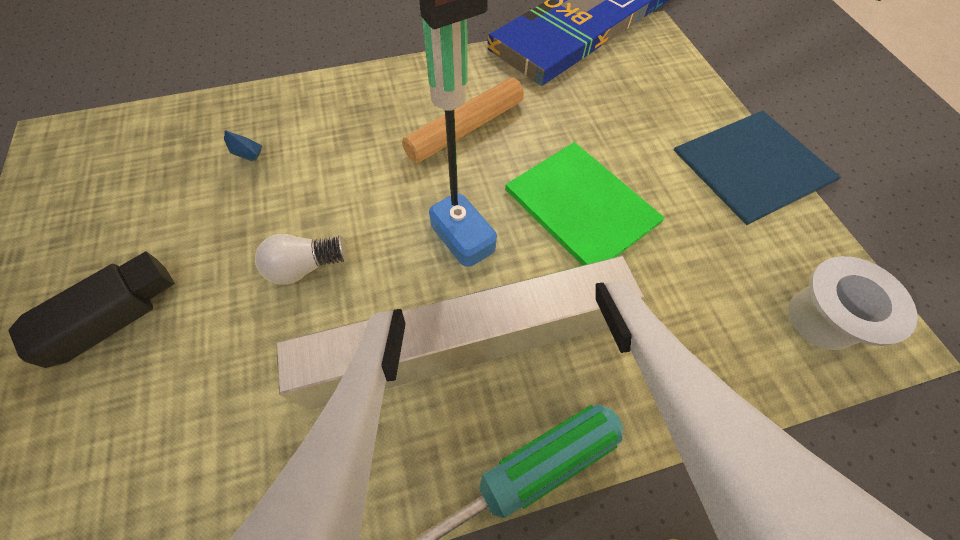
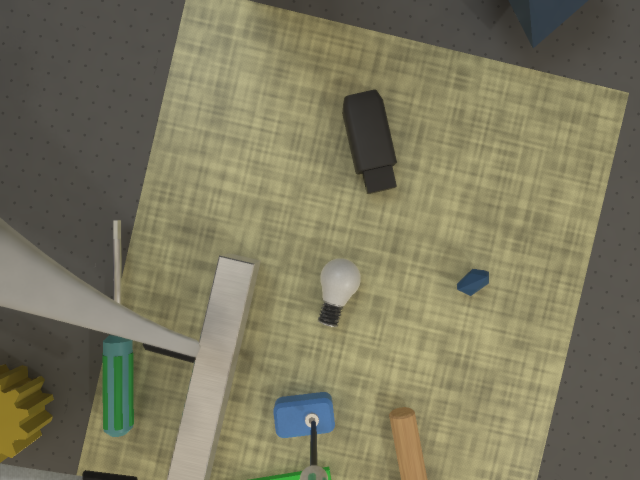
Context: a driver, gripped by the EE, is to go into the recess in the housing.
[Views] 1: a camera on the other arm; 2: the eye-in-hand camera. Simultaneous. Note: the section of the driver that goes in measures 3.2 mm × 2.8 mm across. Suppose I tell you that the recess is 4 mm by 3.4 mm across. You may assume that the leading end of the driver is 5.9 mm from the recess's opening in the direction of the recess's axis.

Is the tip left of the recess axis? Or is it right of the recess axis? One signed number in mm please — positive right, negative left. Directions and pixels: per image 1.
-1
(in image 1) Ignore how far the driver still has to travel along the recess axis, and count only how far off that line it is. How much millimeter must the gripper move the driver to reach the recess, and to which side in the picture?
1 mm to the right
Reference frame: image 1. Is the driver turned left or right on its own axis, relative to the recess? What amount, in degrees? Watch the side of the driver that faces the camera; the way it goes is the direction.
Unclear from this view: probably between 38 degrees left and 1 degree right. A closer look or another angle would help.
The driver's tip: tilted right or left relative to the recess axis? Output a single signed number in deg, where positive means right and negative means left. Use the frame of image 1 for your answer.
0
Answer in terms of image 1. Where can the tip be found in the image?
[454, 203]
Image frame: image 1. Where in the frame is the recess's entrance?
[457, 212]
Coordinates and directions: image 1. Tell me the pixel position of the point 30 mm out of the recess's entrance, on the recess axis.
[455, 165]
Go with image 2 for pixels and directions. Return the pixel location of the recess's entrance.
[311, 420]
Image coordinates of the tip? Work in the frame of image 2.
[313, 423]
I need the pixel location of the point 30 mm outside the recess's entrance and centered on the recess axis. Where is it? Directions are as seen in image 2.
[311, 446]
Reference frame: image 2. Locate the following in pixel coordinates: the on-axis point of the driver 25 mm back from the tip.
[313, 445]
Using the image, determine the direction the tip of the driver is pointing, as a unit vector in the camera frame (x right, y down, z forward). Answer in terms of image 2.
[-0.02, -0.01, 1.00]
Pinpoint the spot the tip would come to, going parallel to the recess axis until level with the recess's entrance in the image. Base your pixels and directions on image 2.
[313, 418]
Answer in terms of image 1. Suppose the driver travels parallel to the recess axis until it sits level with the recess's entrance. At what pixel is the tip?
[455, 211]
